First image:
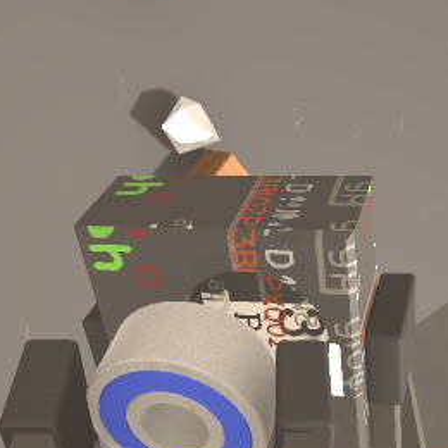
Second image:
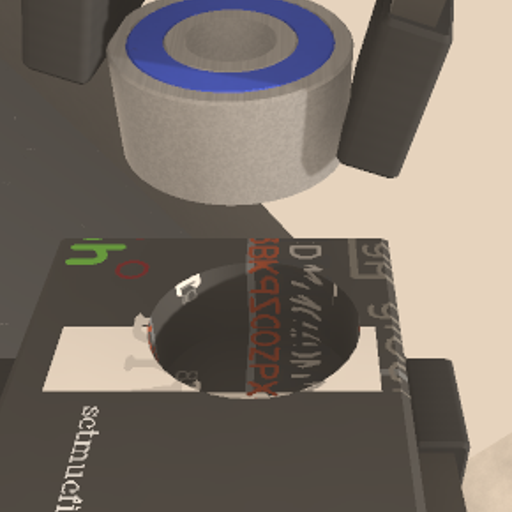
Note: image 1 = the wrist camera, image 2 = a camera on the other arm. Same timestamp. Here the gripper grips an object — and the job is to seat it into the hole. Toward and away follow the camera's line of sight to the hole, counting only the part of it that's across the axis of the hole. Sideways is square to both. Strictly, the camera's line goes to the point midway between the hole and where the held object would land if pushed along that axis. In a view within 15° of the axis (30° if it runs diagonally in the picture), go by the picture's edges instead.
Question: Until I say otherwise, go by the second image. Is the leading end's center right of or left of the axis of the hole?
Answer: Left
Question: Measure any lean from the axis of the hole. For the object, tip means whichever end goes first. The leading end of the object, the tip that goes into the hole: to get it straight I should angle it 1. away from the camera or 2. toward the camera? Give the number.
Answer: 2
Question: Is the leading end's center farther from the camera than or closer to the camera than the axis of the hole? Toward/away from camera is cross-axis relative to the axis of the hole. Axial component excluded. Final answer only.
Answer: Farther
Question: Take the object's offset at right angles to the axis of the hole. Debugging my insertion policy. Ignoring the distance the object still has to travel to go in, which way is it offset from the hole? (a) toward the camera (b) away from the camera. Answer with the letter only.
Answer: b
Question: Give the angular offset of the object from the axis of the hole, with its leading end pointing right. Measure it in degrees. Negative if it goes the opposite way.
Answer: 0
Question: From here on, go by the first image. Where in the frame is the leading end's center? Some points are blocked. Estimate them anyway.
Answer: [198, 369]
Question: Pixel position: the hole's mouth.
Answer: [253, 337]
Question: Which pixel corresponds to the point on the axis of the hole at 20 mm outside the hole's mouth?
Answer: [220, 413]
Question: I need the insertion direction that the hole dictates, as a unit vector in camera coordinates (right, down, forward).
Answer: [0.22, -0.63, 0.75]
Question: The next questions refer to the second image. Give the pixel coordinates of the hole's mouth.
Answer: [254, 324]
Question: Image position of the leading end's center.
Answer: [236, 137]
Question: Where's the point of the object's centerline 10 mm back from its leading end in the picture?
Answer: [231, 54]
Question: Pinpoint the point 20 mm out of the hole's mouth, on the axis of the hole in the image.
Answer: [246, 181]
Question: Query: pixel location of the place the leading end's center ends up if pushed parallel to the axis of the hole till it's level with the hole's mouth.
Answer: [244, 281]
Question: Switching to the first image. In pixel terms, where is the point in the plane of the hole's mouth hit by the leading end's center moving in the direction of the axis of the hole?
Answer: [237, 293]
